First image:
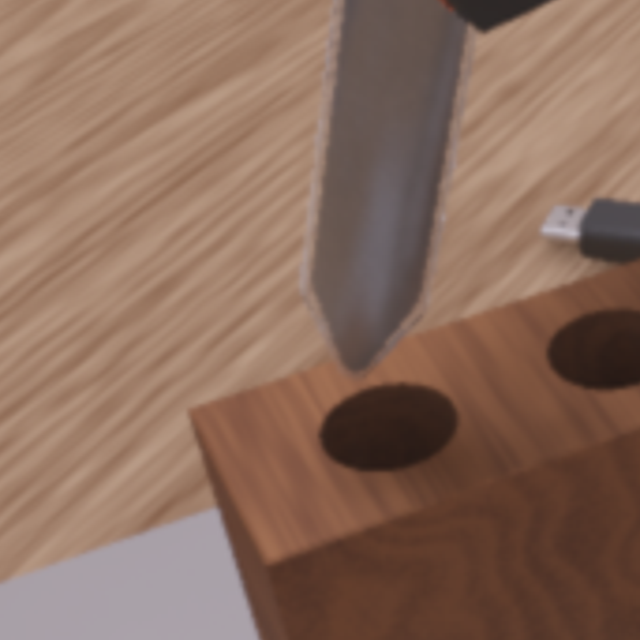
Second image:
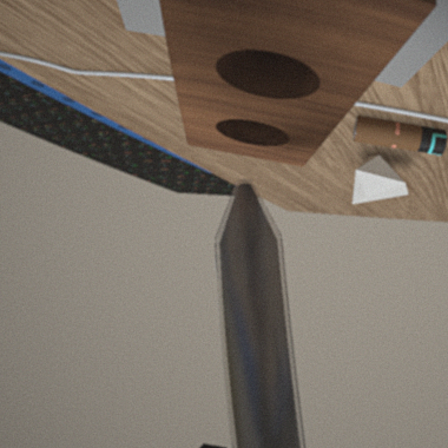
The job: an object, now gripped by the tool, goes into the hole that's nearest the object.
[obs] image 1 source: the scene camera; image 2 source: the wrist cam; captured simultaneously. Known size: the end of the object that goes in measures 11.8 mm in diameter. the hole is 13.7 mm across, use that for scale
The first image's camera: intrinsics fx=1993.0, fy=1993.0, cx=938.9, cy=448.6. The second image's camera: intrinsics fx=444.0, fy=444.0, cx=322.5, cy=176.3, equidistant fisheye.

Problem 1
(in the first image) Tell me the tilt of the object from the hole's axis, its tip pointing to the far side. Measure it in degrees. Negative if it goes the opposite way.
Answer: 10
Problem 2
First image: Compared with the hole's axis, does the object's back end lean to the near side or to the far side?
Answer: Near side
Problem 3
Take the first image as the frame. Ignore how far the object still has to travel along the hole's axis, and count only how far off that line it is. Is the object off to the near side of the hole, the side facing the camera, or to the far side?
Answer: near
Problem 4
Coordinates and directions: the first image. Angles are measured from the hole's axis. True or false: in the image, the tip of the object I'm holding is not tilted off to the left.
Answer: False
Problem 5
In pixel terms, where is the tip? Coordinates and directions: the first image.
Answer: (354, 368)
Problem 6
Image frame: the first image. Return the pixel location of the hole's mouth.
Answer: (389, 426)
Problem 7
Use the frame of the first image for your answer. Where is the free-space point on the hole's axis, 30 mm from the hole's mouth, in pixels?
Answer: (332, 176)
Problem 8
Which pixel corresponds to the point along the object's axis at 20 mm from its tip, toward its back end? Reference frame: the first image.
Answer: (376, 215)
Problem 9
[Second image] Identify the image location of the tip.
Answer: (244, 182)
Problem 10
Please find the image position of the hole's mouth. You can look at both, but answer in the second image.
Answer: (252, 133)
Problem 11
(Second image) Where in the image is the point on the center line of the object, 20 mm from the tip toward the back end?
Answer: (252, 292)
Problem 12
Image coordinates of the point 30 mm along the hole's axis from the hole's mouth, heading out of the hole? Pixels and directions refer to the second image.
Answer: (223, 301)
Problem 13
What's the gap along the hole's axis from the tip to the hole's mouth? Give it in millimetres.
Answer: 8.6 mm
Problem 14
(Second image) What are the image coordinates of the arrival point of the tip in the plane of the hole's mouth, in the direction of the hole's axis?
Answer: (253, 137)
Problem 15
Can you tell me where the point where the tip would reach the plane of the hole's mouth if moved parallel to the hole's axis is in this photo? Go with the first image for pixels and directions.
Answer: (369, 434)
